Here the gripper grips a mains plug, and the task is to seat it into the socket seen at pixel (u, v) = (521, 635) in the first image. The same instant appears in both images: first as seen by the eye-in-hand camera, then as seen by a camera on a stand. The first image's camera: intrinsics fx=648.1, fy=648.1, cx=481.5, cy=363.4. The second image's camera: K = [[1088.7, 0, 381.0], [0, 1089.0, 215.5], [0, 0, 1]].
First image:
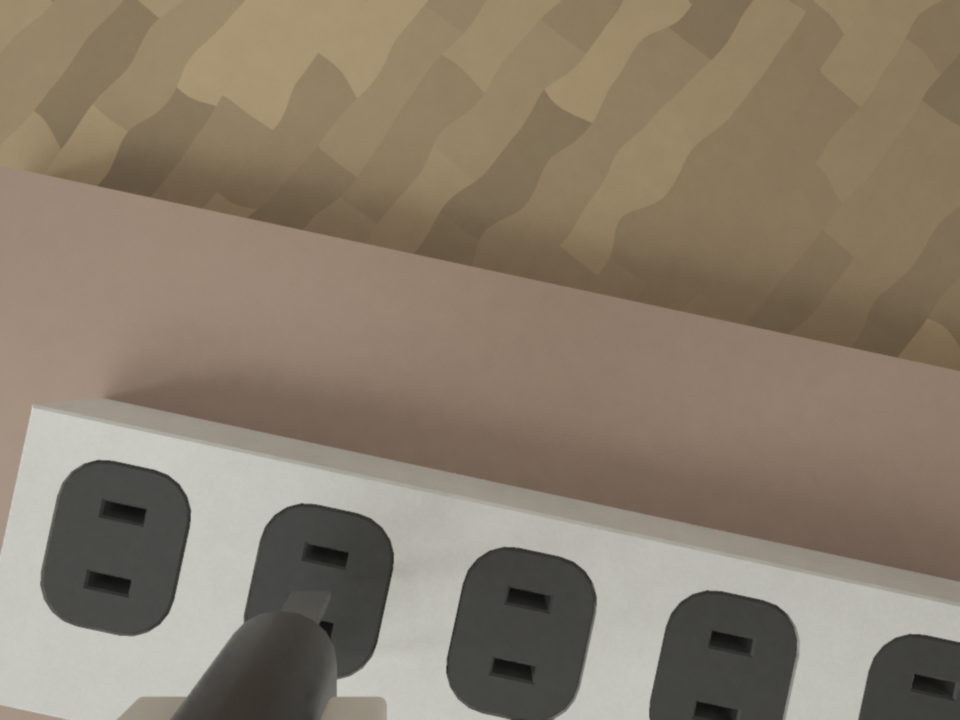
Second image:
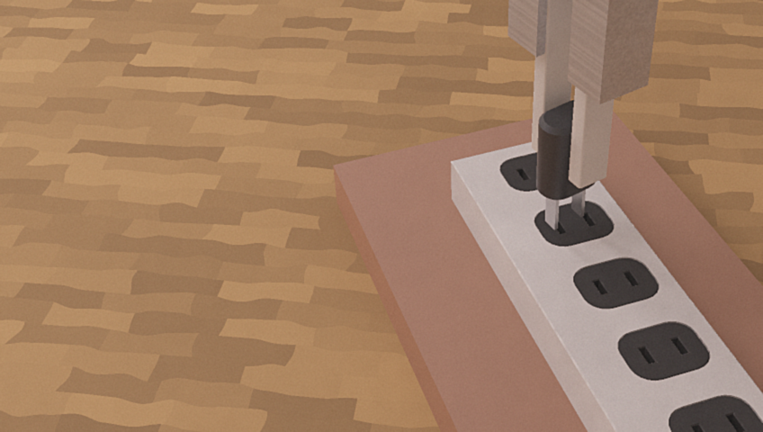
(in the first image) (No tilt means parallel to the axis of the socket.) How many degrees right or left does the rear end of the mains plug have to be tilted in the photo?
3° left.

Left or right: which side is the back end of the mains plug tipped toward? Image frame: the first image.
Right

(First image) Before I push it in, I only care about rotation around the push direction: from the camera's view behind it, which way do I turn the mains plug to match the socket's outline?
Clockwise

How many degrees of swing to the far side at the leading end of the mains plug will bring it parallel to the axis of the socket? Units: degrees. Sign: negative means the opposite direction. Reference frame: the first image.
2

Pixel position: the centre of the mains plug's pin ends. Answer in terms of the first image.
[312, 631]

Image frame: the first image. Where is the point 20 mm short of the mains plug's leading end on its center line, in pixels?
[280, 698]

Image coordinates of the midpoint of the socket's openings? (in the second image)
[615, 282]

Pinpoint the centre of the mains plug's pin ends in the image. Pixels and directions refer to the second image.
[564, 218]

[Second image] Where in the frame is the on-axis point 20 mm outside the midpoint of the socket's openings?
[620, 242]

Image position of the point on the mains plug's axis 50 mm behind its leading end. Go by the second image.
[570, 120]

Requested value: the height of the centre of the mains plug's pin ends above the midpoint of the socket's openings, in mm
4.7 mm

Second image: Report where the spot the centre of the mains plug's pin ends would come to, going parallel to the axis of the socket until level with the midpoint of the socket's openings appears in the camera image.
[563, 227]

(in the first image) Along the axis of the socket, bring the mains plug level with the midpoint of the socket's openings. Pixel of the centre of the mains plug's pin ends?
[319, 620]

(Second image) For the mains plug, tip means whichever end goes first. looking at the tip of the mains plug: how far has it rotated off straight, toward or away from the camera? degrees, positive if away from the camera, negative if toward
+4°
